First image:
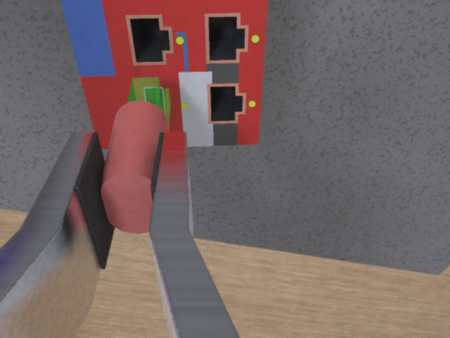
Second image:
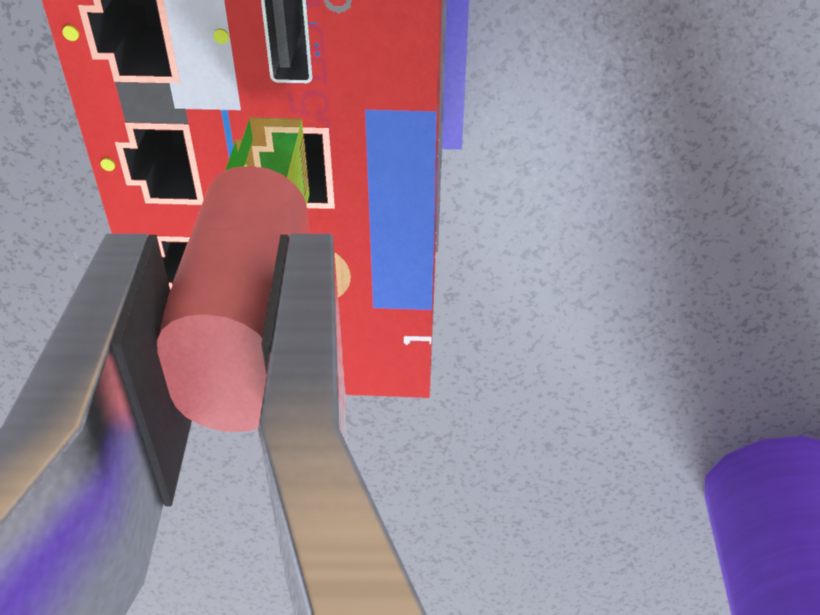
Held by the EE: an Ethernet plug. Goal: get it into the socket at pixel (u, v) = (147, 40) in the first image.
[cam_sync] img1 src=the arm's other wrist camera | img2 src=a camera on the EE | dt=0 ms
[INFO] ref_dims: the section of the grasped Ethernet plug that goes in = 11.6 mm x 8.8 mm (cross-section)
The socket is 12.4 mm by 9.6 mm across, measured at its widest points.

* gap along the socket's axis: 11 mm
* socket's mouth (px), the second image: (300, 168)
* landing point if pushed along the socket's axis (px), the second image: (293, 110)
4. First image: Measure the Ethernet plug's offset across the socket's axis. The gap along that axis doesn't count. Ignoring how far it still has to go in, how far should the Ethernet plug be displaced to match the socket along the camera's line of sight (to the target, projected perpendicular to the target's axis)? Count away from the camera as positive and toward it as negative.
-9 mm
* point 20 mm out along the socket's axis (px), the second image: (279, 256)
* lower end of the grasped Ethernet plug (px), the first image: (148, 96)
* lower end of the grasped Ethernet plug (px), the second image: (280, 156)
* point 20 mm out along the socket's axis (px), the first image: (139, 81)
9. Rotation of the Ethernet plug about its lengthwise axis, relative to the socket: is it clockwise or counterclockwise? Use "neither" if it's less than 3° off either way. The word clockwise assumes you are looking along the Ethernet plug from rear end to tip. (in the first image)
neither
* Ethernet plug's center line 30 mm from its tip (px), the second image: (236, 316)
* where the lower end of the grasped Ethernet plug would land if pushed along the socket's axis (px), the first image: (151, 73)
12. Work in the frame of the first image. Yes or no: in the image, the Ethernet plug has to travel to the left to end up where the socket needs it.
Yes
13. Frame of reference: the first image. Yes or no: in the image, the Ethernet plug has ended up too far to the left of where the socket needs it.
No
